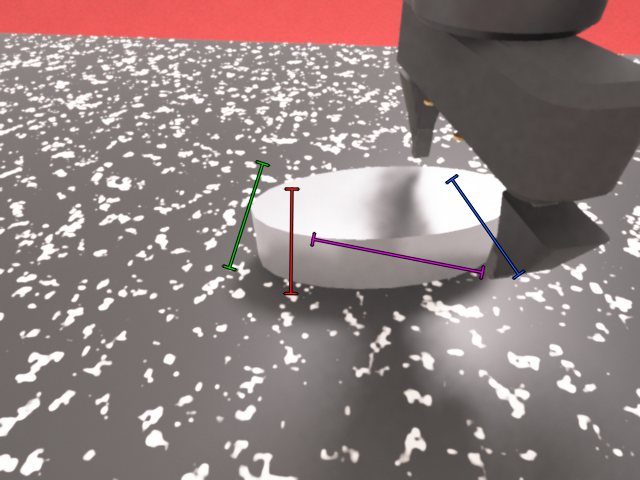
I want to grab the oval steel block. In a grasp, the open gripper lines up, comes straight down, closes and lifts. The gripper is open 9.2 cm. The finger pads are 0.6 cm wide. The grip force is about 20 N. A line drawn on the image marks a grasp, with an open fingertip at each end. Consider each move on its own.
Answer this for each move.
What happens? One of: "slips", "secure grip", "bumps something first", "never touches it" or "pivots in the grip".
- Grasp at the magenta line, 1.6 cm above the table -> bumps something first
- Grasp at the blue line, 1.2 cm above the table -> slips
